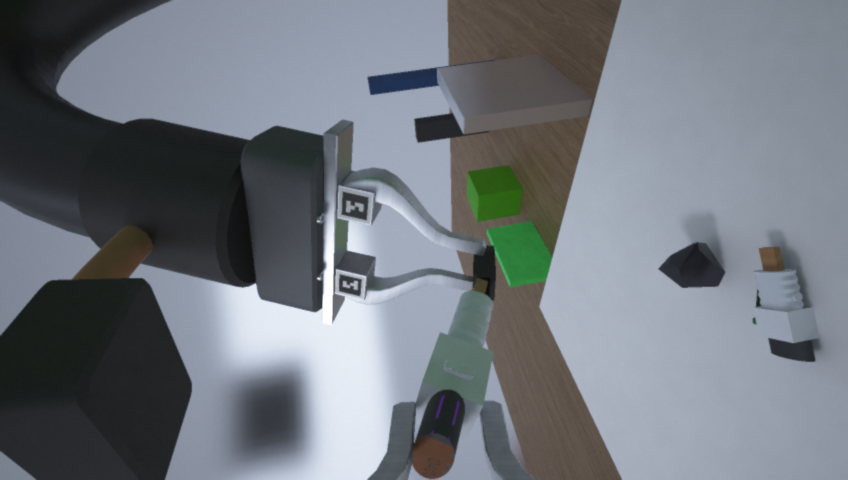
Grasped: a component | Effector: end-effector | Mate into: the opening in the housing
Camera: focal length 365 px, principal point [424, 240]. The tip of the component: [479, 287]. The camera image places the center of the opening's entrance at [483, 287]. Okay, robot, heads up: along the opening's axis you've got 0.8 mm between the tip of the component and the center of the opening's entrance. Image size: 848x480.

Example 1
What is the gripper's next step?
Tilt the component's rear end 10° right, pivoting on its tip. Twist it 14° counterclockwise, as seen from its rear end. Shift the component 2 mm right and 1 mm away from the camera. Then slide it straight in.
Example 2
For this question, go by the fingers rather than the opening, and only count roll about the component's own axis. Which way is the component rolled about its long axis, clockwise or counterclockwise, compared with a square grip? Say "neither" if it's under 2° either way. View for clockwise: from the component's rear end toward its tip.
clockwise
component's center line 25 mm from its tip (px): [468, 326]
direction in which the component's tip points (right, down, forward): [0.30, -0.53, 0.80]
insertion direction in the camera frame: [0.13, -0.53, 0.84]
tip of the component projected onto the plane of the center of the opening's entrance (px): [479, 286]
